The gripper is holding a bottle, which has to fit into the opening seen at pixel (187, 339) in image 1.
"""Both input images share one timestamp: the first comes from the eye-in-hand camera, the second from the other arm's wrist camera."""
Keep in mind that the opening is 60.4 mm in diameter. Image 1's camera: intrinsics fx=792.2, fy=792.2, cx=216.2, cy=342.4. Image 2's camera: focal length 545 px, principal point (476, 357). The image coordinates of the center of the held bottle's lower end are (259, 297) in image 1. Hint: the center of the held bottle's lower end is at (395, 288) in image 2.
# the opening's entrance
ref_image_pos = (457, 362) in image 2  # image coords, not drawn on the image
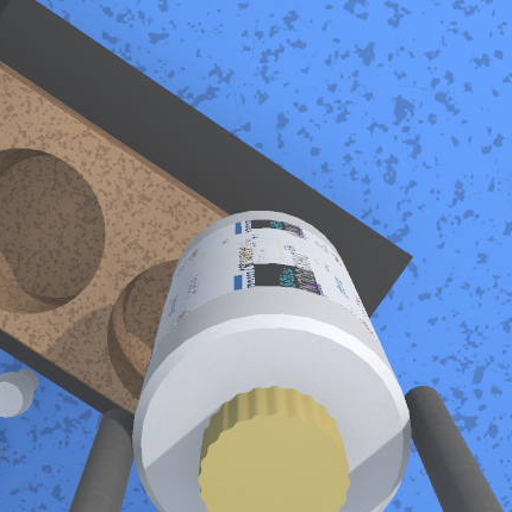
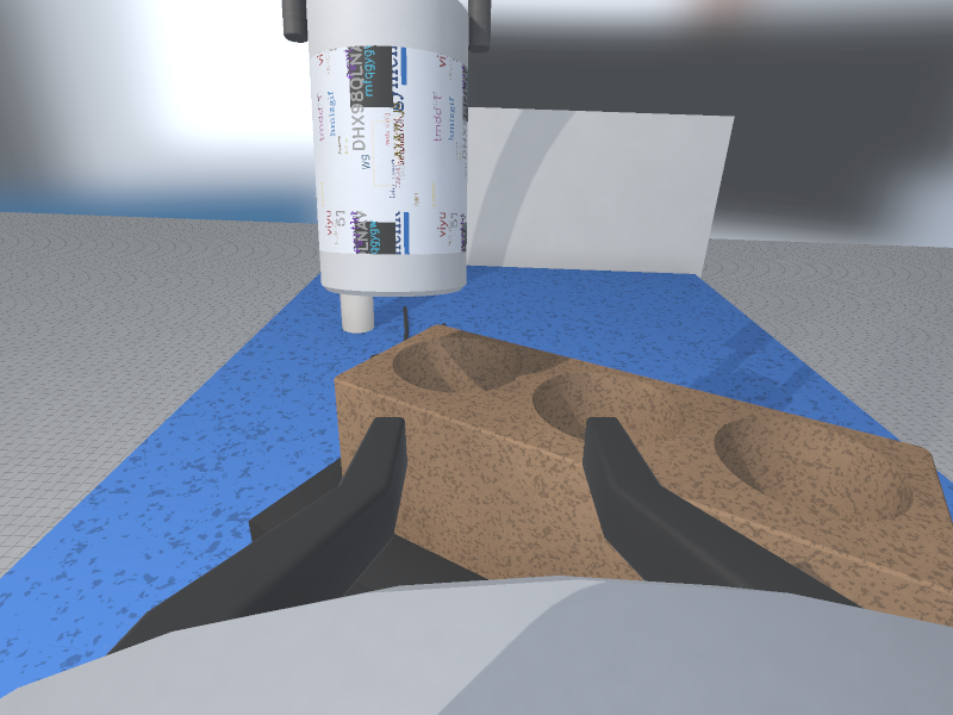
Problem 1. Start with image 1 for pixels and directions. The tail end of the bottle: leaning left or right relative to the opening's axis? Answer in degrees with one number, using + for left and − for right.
-1
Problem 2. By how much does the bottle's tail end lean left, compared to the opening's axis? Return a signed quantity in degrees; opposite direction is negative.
-1
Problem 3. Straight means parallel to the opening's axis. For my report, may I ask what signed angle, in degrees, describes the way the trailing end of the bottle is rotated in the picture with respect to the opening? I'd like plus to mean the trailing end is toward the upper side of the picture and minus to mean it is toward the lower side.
-11°
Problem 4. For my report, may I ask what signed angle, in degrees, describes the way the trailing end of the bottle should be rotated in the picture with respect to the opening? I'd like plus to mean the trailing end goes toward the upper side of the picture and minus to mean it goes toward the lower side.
+11°
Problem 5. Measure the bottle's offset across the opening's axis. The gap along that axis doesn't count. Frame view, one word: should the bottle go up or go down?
down
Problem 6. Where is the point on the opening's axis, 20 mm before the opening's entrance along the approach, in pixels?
(183, 350)
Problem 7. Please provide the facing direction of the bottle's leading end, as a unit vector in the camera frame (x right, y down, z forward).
[0.03, -0.36, 0.93]
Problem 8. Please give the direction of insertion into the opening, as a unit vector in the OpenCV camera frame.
[0.04, -0.19, 0.98]
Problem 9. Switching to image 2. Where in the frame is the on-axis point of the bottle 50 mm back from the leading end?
(392, 153)
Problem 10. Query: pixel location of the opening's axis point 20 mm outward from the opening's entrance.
(458, 322)
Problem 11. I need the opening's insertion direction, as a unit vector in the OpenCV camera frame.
[-0.03, 0.91, 0.42]
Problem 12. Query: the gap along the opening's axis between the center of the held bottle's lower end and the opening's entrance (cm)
4.22 cm
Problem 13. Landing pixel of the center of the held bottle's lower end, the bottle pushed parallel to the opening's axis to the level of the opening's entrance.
(398, 383)
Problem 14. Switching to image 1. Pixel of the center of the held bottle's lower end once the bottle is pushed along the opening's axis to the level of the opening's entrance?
(257, 282)
